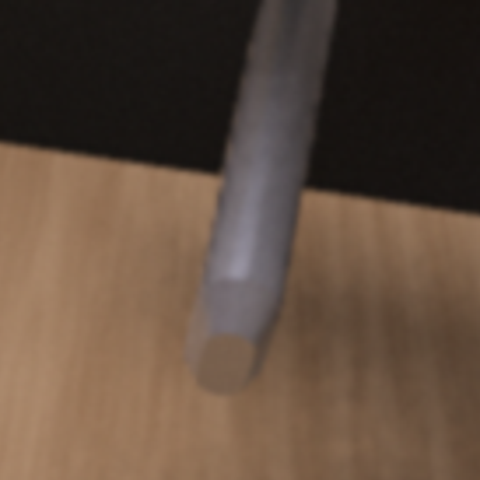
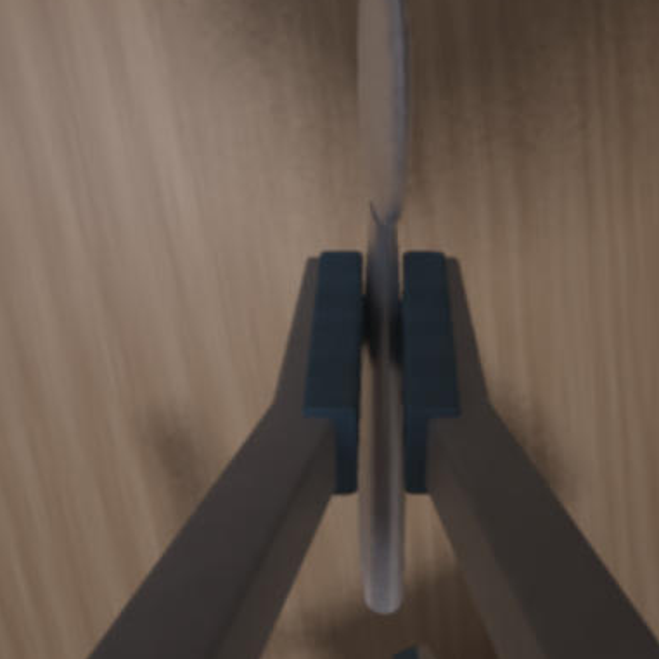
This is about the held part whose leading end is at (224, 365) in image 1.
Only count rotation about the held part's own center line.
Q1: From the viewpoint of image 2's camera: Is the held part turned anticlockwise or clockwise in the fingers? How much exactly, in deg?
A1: 10 degrees anticlockwise
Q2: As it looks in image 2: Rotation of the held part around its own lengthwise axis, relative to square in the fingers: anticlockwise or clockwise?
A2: Anticlockwise
